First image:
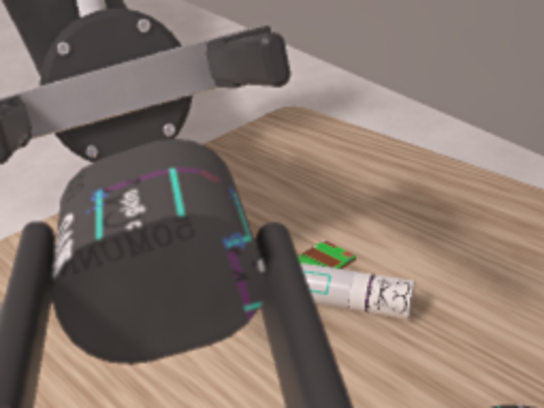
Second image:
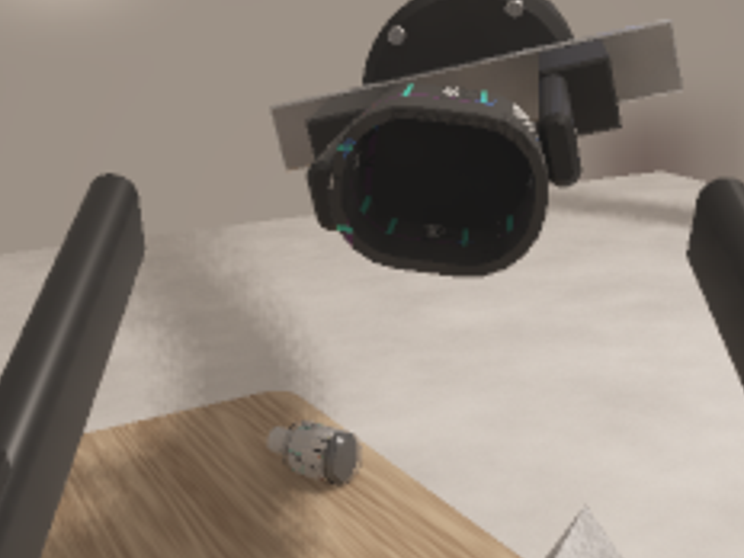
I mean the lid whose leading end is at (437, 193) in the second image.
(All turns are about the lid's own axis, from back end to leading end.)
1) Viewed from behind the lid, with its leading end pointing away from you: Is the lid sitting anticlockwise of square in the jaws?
yes
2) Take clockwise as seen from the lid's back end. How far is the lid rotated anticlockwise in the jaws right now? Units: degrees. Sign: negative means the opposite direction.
19
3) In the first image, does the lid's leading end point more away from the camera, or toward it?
away
